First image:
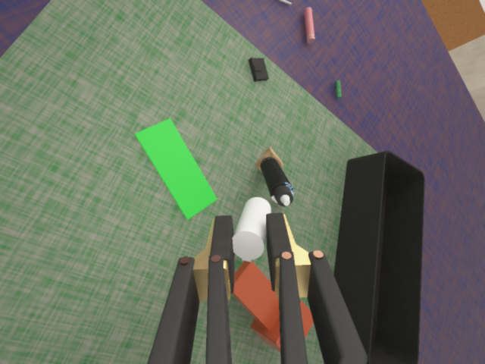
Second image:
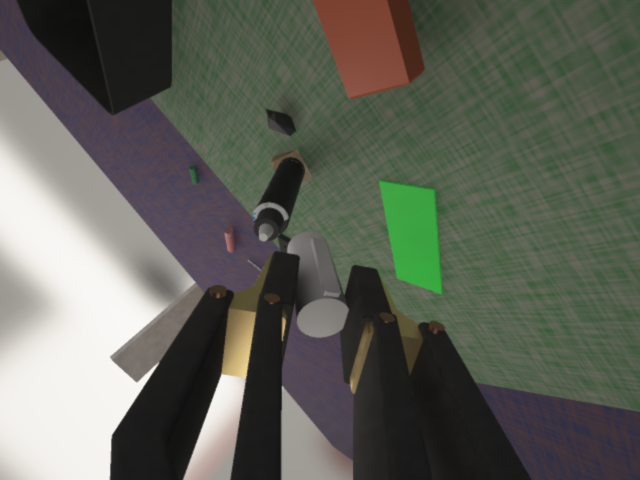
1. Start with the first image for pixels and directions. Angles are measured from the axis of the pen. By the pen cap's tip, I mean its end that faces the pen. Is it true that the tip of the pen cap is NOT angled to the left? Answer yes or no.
yes
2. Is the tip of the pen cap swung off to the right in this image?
Yes.
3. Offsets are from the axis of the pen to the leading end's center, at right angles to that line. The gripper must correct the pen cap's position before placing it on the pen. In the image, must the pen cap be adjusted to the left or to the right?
To the right
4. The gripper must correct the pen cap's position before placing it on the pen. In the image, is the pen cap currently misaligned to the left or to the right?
To the left
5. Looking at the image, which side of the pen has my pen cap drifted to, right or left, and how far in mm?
Left, 21.5 mm
